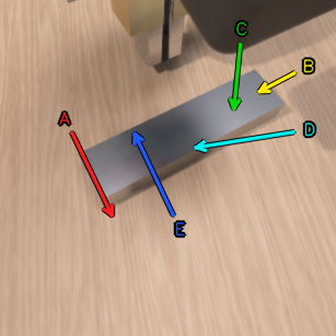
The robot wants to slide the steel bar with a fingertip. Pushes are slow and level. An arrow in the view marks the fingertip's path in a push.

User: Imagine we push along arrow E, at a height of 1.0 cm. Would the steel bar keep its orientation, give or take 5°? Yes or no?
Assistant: No
